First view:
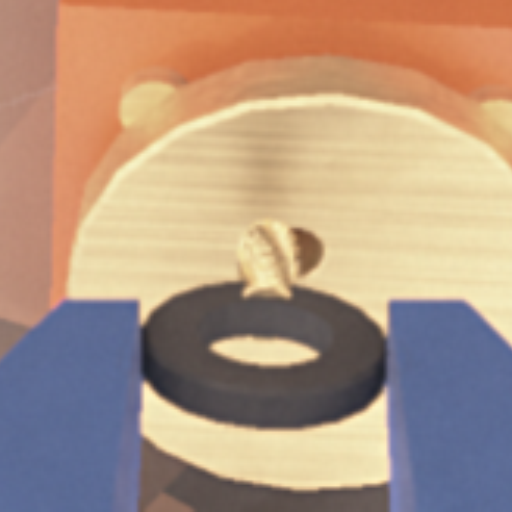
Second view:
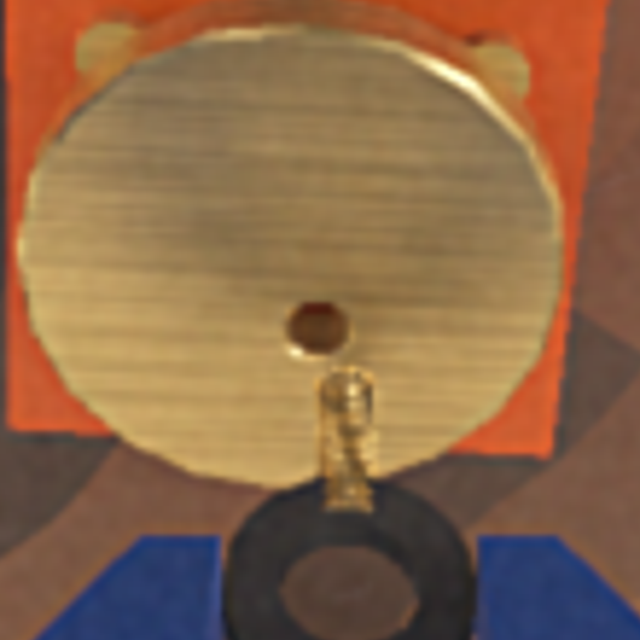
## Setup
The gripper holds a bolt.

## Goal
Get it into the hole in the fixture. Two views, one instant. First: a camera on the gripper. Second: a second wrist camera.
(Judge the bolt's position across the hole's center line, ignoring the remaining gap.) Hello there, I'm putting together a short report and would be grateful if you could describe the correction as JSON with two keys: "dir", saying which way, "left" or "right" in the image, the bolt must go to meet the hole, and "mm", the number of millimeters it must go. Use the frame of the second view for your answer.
{"dir": "left", "mm": 2}
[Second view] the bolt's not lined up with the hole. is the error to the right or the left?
to the right
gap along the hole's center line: 2 mm
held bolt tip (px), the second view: (344, 384)
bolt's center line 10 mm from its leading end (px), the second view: (347, 516)
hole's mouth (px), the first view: (293, 254)
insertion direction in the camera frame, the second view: [0.00, -0.41, 0.91]
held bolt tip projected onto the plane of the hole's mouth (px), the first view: (268, 224)
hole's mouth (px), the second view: (317, 330)
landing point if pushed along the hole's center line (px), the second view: (344, 363)
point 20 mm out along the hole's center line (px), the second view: (312, 537)
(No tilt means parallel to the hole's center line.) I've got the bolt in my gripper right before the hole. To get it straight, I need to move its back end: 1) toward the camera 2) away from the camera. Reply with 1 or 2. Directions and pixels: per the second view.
1
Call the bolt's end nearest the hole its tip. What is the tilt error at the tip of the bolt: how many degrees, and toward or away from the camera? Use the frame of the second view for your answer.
15° toward the camera
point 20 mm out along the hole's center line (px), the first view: (298, 468)
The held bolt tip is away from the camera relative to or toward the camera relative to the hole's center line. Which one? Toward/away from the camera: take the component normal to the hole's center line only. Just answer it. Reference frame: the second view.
away
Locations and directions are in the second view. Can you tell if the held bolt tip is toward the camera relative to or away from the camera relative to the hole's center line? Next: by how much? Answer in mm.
2 mm away
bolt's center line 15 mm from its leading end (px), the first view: (264, 347)
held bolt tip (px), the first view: (268, 246)
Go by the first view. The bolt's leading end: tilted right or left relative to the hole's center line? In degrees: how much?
1 degree right
